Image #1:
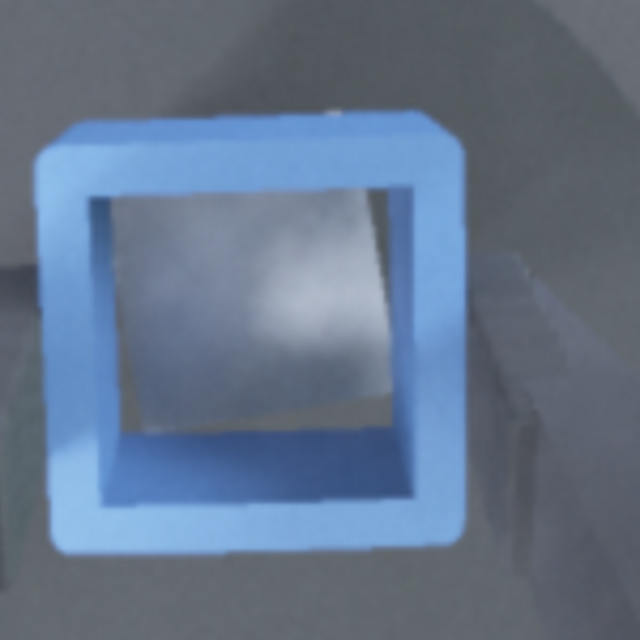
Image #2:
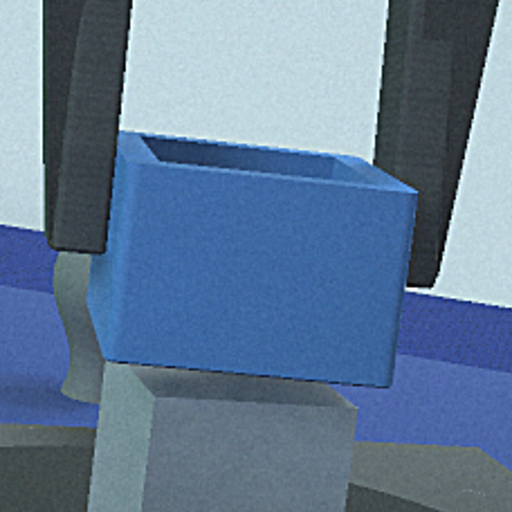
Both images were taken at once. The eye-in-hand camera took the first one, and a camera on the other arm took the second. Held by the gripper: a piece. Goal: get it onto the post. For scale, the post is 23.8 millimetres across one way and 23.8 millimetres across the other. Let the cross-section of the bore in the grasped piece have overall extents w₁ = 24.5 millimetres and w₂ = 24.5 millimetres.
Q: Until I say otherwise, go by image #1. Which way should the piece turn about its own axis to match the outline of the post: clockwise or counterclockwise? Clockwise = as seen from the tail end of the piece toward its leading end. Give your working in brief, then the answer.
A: Across its leading end, its midline runs from [72, 302] to [433, 291]
Matched to the post, that would run from [75, 328] to [431, 265]
So it's rolled about 8° clockwise
Answer: Counterclockwise

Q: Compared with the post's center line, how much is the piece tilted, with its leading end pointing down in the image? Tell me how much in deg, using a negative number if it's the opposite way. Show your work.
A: Leading end at [252, 297]
20 mm back along its center line: [254, 345]
If it were straight, that would be at [254, 346]
The difference has a component of 0.1 px up in the image
At about 12.63 px/mm, that's 0.1 / 12.63 = 0.0 mm
Its tail end leans asin(0.0 / 20) = 0° that way
Answer: 0

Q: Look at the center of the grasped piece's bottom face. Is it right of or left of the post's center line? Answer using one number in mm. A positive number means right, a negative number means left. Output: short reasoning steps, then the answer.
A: Leading end at [252, 297], post at [249, 288]
Gap along the axis ≈ 3.9 mm
Pushed straight on, it lands at [252, 290]
Its miss has a component of 2.8 px right
Scale that way ≈ 10.98 px/mm
Offset = 2.8 / 10.98 = 0.3 mm
Answer: 0.3
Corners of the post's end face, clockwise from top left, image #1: [97, 183], [356, 137], [399, 391], [144, 434]
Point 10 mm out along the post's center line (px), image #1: [250, 310]
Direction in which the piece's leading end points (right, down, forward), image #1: [0.09, -0.06, 0.99]
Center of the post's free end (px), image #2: [227, 374]
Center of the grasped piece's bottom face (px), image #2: [229, 342]
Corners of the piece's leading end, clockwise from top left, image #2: [85, 300], [335, 325], [395, 390], [103, 362]
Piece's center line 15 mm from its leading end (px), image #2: [245, 216]
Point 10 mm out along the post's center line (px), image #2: [238, 291]
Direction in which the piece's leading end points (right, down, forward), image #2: [-0.12, 0.99, 0.08]
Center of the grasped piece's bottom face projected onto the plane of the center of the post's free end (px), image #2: [225, 374]
